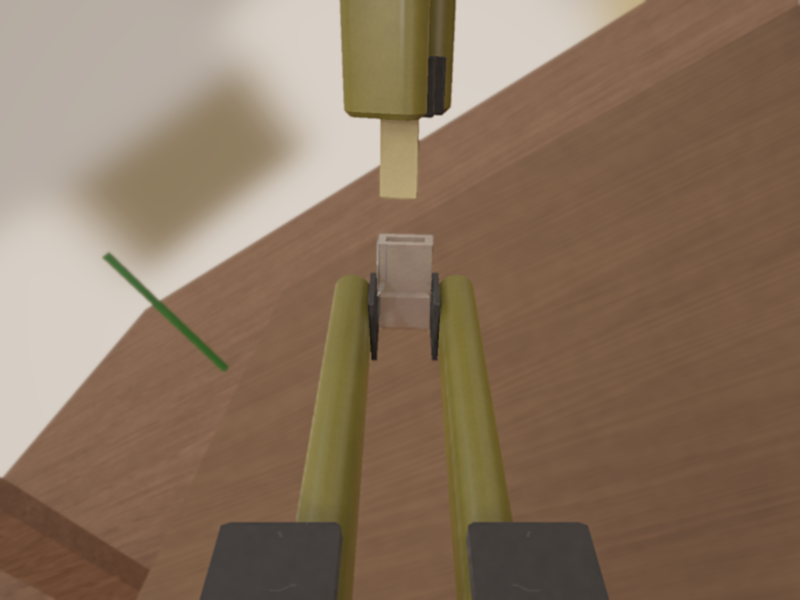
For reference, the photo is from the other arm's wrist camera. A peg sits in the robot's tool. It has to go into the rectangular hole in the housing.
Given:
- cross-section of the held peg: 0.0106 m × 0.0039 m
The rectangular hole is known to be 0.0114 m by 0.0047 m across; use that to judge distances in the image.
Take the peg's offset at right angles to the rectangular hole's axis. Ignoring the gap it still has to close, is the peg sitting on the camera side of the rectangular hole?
No
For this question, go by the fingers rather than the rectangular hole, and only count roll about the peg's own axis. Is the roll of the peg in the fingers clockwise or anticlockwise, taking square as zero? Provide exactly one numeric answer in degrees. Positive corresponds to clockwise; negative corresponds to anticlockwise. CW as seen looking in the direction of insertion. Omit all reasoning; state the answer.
-16
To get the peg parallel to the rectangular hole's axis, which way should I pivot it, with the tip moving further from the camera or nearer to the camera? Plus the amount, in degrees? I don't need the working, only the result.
0°
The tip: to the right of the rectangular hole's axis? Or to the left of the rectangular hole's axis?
Left
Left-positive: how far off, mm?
2.1 mm
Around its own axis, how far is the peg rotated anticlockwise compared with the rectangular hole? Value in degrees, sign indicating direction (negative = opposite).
-5
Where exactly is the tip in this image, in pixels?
(398,197)
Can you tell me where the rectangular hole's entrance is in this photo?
(405,239)
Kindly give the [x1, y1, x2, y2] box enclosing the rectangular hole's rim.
[385, 236, 425, 242]
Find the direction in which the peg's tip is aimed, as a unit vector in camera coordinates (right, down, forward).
[-0.02, 0.90, 0.44]
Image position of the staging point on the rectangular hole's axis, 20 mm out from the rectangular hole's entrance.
(406,170)
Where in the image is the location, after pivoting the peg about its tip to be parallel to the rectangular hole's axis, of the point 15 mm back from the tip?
(399,145)
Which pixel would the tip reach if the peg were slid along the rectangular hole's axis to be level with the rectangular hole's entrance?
(398,232)
